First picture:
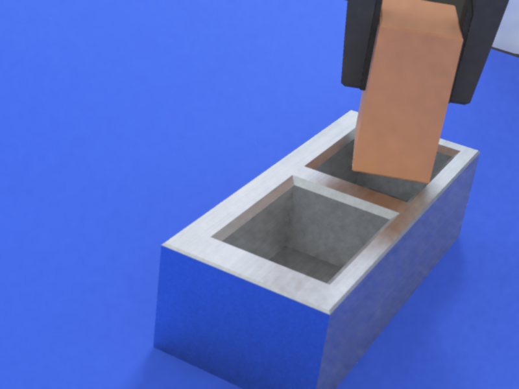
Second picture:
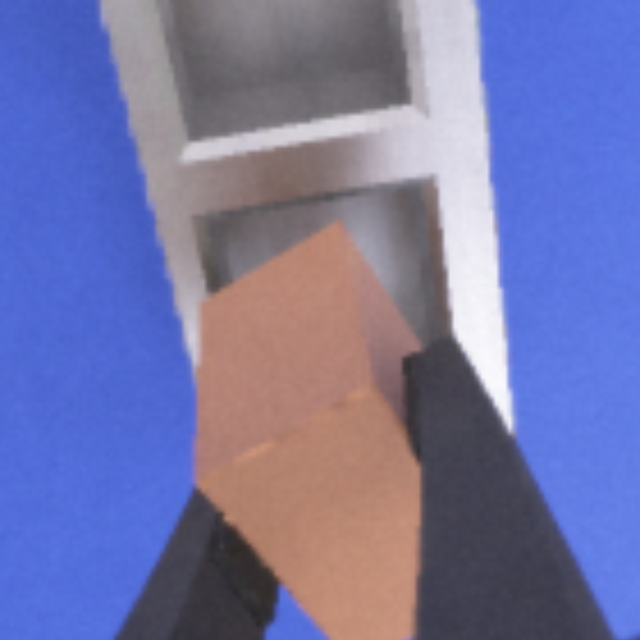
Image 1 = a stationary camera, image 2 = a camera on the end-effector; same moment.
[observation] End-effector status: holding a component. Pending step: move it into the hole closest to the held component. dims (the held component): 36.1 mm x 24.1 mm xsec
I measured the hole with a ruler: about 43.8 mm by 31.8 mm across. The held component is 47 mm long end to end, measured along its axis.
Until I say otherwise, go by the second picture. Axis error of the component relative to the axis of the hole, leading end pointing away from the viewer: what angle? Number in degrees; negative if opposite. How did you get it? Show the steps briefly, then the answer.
If it were straight, the component would be seen about 28° from end-on
It's seen about 29° from end-on
Its tail end leans 29 - 28 = 1° away from the viewer, so its leading end points toward the viewer
Answer: -1
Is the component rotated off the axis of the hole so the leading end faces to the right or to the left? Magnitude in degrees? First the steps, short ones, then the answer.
Leading end at (332, 351)
30 mm back along its center line: (350, 460)
If it were straight, that would be at (350, 456)
The difference has a component of 0.8 px to the left
At about 7.54 px/mm, that's 0.8 / 7.54 = 0.1 mm
Its tail end leans asin(0.1 / 30) = 0° that way
Answer: 0 degrees
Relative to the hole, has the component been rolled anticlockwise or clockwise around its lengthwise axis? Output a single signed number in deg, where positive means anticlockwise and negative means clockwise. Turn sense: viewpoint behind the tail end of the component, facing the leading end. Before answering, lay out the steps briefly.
Across its leading end, its midline runs from (269, 386) to (397, 314)
Matched to the hole, that would run from (259, 363) to (406, 338)
So it's rolled about 22° anticlockwise
Answer: +22
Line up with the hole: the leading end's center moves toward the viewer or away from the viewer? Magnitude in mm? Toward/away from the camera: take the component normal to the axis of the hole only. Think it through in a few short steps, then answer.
The second picture: leading end at (332, 351), hole at (338, 341)
The first picture: leading end at (390, 154), hole at (385, 158)
Let g be the gap along the axis, d the offset away from the second picture's camera, and s the offset to the right in the second picture
s ≈ -1.1 mm
In the second picture it looks 1.3 mm out along the axis: 0.46 g + 0.89 d + 0.01 s = 1.3
In the first picture it looks 1.5 mm out along the axis: 0.91 g + 0.4 d + 0.13 s = 1.5
Solving: g = 1.5 mm, d = 0.7 mm
Answer: Toward, 0.7 mm
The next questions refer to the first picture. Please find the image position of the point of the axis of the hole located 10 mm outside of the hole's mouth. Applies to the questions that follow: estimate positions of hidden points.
(390, 130)
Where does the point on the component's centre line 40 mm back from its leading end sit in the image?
(415, 37)
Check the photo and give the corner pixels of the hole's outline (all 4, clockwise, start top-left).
(312, 166), (367, 123), (453, 151), (405, 198)
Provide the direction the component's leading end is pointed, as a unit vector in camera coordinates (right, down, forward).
[-0.13, 0.88, 0.45]
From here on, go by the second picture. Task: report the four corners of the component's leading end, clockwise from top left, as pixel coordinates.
(205, 301), (338, 223), (450, 397), (328, 463)
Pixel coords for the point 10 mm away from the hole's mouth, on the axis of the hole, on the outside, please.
(344, 372)
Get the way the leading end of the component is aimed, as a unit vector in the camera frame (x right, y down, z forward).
[-0.10, -0.56, 0.82]
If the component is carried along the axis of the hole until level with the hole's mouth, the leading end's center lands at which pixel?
(331, 346)
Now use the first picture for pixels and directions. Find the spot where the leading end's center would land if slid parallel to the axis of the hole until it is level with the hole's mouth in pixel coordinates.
(389, 158)
